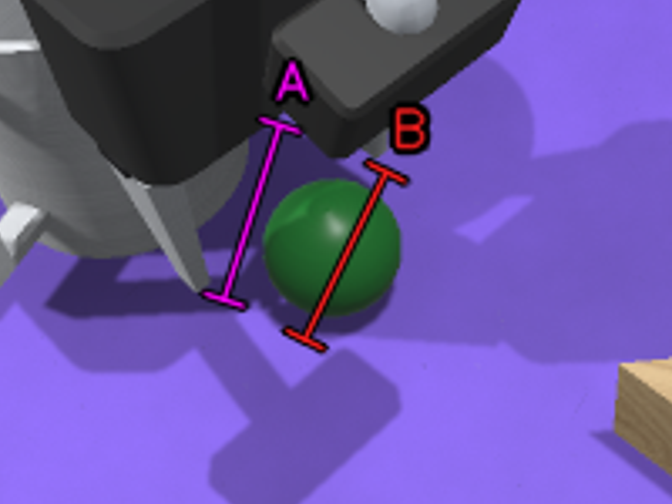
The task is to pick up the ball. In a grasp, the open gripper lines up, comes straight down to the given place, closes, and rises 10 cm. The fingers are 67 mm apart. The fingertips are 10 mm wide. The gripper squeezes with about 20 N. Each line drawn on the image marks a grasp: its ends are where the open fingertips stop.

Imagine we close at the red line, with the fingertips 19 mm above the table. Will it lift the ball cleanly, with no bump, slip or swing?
Yes.
